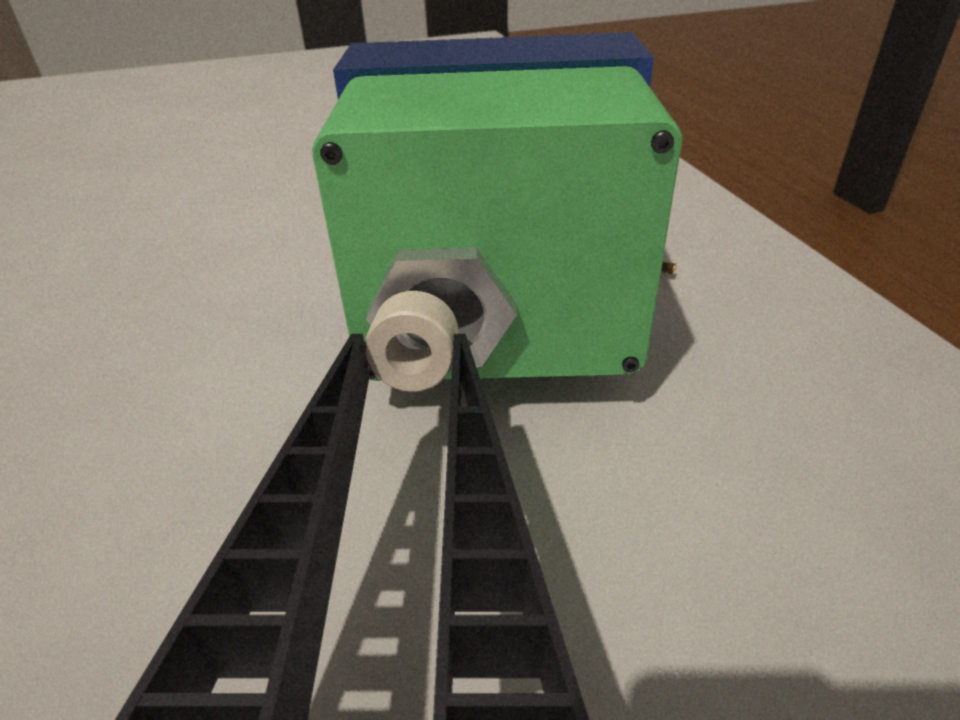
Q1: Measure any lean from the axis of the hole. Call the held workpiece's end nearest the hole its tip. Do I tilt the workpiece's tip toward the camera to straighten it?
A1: Yes.
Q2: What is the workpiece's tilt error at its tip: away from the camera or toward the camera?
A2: The tip is off by 10° away from the camera.
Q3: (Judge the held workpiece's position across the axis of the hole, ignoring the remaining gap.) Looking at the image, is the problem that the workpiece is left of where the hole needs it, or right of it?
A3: It's left of it.
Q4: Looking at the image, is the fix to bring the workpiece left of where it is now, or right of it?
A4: The fix is to bring it right.
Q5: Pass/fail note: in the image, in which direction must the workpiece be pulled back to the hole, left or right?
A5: Right
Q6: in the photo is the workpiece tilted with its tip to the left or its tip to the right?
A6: right
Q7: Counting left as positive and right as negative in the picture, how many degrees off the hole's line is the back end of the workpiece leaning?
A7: 4°
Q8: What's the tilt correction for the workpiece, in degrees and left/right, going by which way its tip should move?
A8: 4° left
